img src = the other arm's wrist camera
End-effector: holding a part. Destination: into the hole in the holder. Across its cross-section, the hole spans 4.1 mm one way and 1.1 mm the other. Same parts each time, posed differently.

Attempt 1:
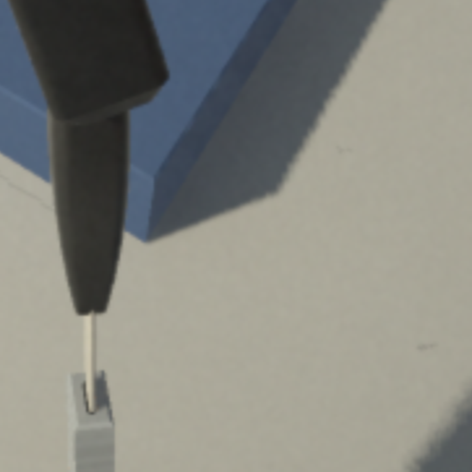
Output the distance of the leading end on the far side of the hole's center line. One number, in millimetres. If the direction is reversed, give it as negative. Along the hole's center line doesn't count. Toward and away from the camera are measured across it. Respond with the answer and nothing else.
-0.2
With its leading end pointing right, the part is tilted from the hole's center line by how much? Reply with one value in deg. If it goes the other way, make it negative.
0
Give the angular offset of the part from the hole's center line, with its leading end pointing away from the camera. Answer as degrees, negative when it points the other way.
1
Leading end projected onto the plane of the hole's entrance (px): (90, 399)

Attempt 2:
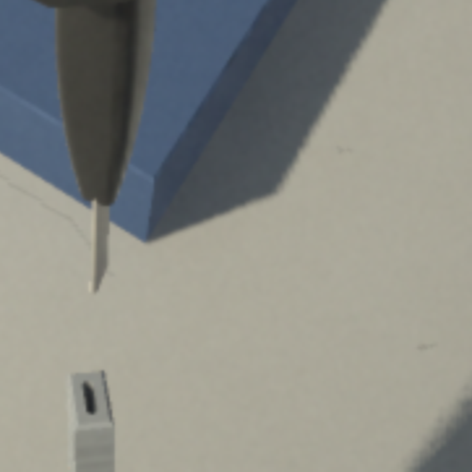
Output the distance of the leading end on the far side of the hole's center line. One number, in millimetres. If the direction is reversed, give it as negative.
0.2
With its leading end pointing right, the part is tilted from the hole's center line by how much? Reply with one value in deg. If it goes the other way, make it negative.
-1
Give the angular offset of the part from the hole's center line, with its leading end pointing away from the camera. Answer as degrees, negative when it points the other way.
10
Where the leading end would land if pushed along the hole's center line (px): (100, 395)
